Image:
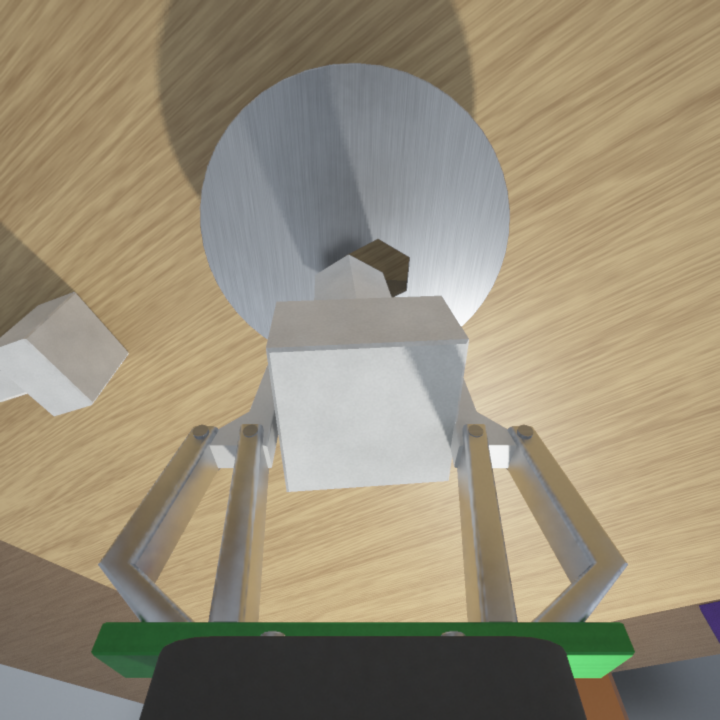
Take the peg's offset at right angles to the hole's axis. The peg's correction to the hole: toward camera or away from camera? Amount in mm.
Toward camera, 3.6 mm.
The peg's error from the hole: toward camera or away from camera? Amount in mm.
Away from camera, 3.6 mm.
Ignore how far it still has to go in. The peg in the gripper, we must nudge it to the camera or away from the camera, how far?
To the camera, 3.6 mm.
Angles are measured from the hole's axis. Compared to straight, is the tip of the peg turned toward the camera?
No
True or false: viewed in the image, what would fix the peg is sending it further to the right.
True
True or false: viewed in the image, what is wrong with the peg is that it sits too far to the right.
False
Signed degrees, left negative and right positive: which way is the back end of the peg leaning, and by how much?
+5°
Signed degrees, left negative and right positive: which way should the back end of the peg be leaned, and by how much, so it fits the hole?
-5°
